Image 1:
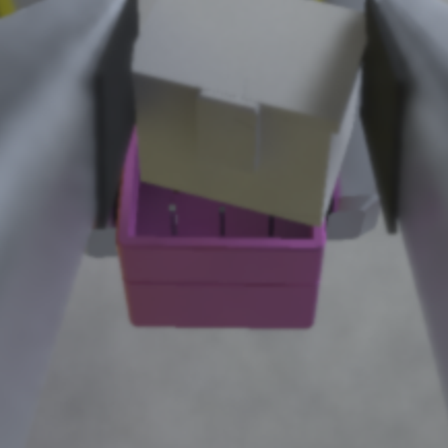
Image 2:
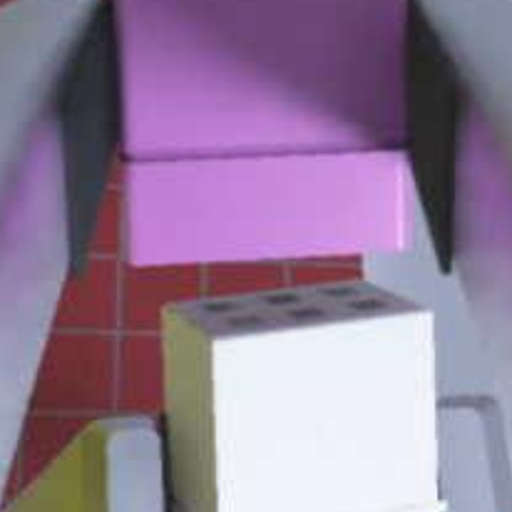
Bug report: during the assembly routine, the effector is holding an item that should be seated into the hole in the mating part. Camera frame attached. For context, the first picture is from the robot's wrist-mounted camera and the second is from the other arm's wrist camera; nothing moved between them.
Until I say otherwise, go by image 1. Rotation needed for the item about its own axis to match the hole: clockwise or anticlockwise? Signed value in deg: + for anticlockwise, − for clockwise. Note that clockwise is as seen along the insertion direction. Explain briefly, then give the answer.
Across its leading end, its midline runs from (162, 133) to (337, 177)
Matched to the hole, that would run from (157, 153) to (340, 156)
So it's rolled about 16° clockwise
=> 16
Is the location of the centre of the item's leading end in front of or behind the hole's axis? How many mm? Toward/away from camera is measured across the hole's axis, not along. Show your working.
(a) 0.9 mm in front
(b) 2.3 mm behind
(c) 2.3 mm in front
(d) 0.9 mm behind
Image 1: leading end at (249, 155), hole at (222, 181)
Image 2: leading end at (294, 305), hole at (259, 230)
Let g be the gap along the axis, d the offset away from image 1's camera, and s the offset to the right in image 1
s ≈ 3.1 mm
In image 1 it looks 2.9 mm out along the axis: 0.5 g + 0.87 d - 0.02 s = 2.9
In image 2 it looks 6.9 mm out along the axis: 0.96 g + 0.27 d - 0.02 s = 6.9
Solving: g = 7.5 mm, d = -0.9 mm
=> a
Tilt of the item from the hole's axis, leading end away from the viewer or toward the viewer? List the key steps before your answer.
If it were straight, the item would be seen about 31° from end-on
It's seen about 36° from end-on
Its back end leans 36 - 31 = 5° away from the viewer, so its leading end points toward the viewer
=> Toward
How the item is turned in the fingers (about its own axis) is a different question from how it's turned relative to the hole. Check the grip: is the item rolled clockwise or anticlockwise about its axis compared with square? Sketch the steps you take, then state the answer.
Across its leading end, its midline runs from (162, 133) to (337, 177)
Square in the fingers, that would run from (157, 153) to (340, 156)
So it's rolled about 16° clockwise
=> Clockwise
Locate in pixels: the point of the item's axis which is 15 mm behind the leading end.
(251, 71)
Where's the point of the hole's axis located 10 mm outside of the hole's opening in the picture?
(222, 137)
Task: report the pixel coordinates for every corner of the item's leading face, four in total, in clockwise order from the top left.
(183, 87), (352, 129), (321, 229), (141, 182)
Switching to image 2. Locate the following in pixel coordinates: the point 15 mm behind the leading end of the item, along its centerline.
(299, 465)
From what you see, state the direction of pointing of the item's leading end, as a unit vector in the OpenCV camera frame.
[-0.03, -1.00, -0.06]
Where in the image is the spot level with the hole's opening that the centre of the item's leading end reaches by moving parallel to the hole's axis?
(292, 226)
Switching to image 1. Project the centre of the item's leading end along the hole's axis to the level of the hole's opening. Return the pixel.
(248, 187)
